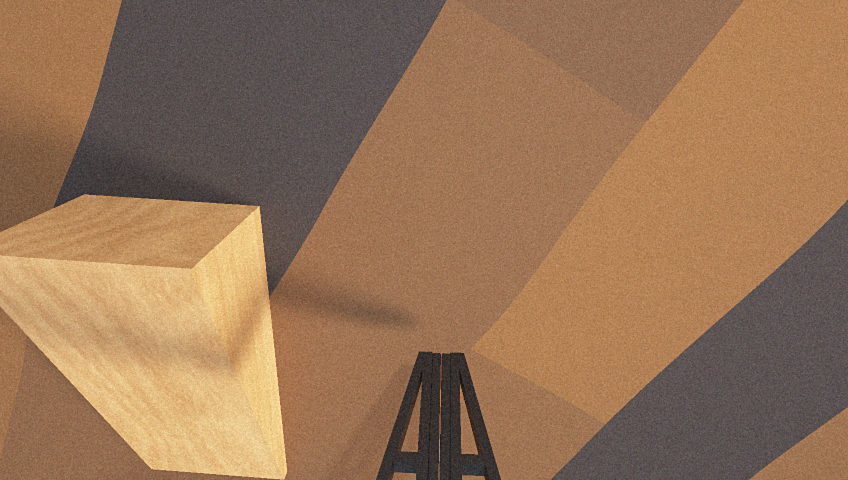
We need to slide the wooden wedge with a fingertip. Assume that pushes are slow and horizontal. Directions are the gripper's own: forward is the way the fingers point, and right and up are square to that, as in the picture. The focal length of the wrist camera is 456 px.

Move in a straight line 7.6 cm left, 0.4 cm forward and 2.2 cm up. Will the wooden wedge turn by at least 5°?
Yes
